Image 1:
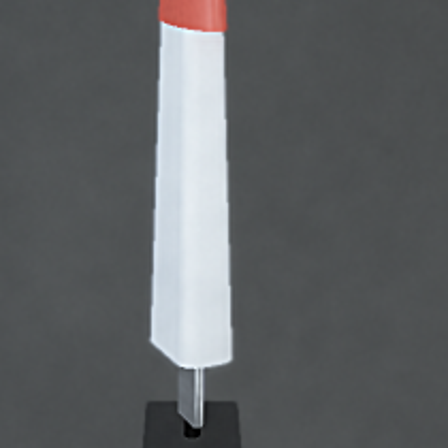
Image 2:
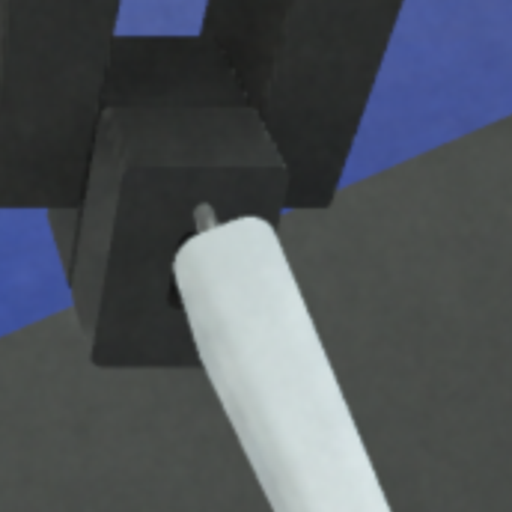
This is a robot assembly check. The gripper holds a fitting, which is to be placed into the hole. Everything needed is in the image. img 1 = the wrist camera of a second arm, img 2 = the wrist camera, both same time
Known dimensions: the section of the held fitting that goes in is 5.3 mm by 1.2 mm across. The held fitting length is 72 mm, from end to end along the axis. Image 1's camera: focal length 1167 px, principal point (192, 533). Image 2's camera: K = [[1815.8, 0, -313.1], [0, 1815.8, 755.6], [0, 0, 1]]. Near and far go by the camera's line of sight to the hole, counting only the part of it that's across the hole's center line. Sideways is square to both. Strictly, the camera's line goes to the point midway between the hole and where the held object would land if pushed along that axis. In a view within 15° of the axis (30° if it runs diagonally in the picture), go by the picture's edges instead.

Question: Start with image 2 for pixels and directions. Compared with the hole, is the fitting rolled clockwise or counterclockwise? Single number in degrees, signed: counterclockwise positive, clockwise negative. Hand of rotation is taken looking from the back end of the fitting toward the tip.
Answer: 25

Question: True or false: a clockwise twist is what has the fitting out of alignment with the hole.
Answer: False

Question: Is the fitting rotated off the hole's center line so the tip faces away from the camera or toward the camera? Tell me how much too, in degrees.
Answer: 1 deg away

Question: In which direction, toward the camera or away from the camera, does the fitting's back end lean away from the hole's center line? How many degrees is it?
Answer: 1 deg toward

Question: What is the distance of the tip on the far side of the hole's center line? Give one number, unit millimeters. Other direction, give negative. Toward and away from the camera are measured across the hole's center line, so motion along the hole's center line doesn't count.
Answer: -3

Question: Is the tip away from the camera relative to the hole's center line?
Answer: No
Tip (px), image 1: (190, 419)
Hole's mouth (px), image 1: (192, 427)
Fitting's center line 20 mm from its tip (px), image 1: (191, 245)
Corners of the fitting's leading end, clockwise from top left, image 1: (176, 411), (185, 409), (204, 427), (195, 429)
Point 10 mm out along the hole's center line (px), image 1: (192, 347)
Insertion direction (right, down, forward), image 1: [0.00, 0.86, 0.50]
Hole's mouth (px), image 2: (186, 271)
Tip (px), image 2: (209, 236)
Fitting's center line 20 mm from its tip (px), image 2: (279, 393)
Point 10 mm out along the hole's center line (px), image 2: (216, 345)
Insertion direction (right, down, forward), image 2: [0.00, -0.68, 0.73]
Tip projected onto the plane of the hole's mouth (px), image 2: (200, 216)
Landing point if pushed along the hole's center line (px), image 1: (190, 442)
